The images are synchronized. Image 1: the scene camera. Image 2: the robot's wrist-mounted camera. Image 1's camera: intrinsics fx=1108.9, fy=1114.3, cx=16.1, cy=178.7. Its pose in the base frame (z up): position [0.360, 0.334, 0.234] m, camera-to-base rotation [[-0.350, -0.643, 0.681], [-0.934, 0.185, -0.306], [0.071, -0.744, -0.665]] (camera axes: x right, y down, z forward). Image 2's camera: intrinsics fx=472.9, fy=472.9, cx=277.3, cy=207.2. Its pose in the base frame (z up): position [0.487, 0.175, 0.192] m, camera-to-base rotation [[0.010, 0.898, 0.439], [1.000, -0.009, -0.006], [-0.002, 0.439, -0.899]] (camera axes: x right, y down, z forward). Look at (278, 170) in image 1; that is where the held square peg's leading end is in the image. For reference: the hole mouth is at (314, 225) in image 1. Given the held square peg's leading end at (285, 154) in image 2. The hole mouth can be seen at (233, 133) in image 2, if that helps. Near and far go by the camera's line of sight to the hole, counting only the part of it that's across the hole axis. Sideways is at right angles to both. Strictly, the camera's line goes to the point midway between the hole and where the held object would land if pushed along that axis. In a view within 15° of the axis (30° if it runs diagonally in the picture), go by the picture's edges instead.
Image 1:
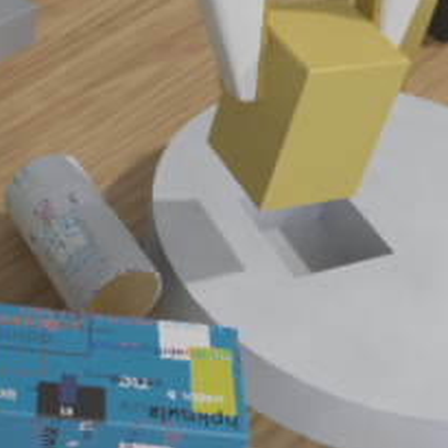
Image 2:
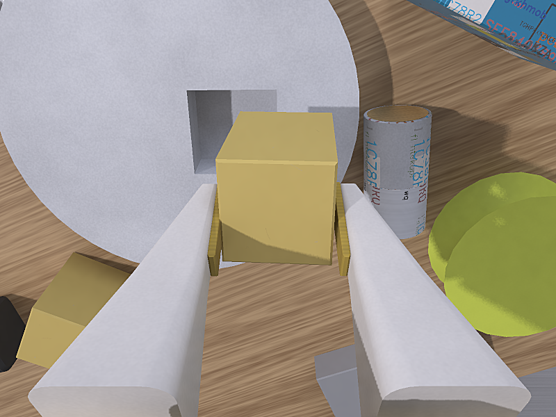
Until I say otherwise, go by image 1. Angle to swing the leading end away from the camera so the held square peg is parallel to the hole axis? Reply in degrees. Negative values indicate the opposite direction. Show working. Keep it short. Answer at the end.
If it were straight, the held square peg would be seen about 51° from end-on
It's seen about 55° from end-on
Its tail end leans 55 - 51 = 4° farther from the camera, so its leading end points closer to the camera
=> +4

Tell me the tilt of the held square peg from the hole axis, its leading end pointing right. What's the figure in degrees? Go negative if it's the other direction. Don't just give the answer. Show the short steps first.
Leading end at (278, 170)
30 mm back along its center line: (311, 78)
If it were straight, that would be at (305, 80)
The difference has a component of 4.9 px right
At about 4.07 px/mm, that's 4.9 / 4.07 = 1.2 mm
Its tail end leans asin(1.2 / 30) = 2° that way, so its leading end points left
=> -2

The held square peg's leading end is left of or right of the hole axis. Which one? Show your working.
Leading end at (278, 170), hole at (314, 225)
Gap along the axis ≈ 26.8 mm
Pushed straight in, it lands at (257, 241)
Its miss has a component of 49.5 px left
Scale that way ≈ 3.57 px/mm
Offset = 49.5 / 3.57 = 13.9 mm
=> left

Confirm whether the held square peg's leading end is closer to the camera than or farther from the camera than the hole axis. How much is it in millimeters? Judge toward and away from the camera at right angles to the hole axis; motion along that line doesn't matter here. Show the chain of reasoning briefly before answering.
Image 1: leading end at (278, 170), hole at (314, 225)
Image 2: leading end at (285, 154), hole at (233, 133)
Let g be the gap along the axis, d the offset away from image 1's camera, and s the offset to the right in image 1
s ≈ -13.9 mm
In image 1 it looks 11.0 mm out along the axis: 0.76 g + 0.65 d + 0.02 s = 11.0
In image 2 it looks 1.7 mm out along the axis: 0.31 g + 0.86 d - 0.4 s = 1.7
Solving: g = 27.0 mm, d = -14.2 mm
=> closer, 14.2 mm
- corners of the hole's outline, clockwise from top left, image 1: (236, 198), (331, 177), (394, 253), (294, 278)
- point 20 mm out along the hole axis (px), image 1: (331, 174)
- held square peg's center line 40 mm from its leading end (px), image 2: (277, 209)
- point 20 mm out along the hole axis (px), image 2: (229, 150)
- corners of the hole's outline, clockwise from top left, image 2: (186, 90), (276, 89), (277, 173), (194, 174)
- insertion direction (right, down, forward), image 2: [0.00, -0.44, 0.90]
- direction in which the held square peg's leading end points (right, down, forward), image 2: [0.07, -0.45, 0.89]
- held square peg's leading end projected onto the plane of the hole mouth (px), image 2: (284, 131)
